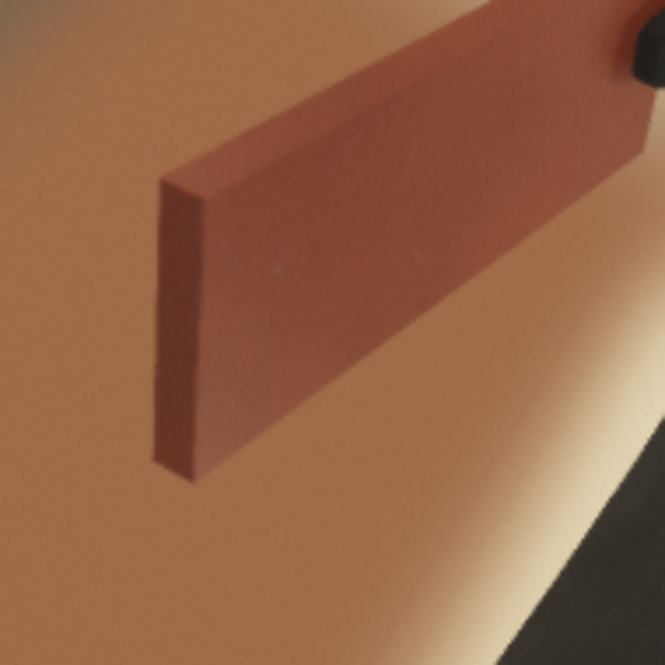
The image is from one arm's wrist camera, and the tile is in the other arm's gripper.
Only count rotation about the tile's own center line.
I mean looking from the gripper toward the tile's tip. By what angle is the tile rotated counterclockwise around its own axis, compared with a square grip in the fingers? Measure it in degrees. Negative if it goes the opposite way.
4.1
